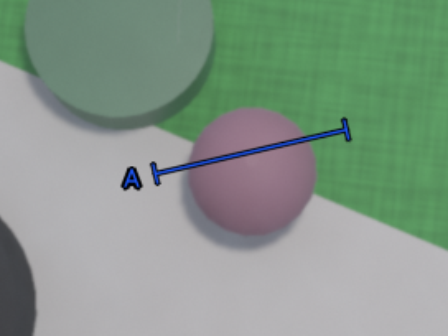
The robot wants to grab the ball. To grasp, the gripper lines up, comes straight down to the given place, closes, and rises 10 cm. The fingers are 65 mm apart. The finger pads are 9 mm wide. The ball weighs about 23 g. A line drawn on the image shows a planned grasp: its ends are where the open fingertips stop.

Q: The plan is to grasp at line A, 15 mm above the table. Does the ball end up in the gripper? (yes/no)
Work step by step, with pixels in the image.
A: Open fingertips: (155, 173) and (346, 129)
Way in: clear.
The fingers overlap it by 26 mm from their tips.
Width at the pads: 40 mm
Once gripped, the pads press on it about 10° from head-on.
Weight: about 23 g
Center of mass: (252, 171), 8 mm horizontally from the middle of where it's gripped
The pads can hold that.
Answer: yes
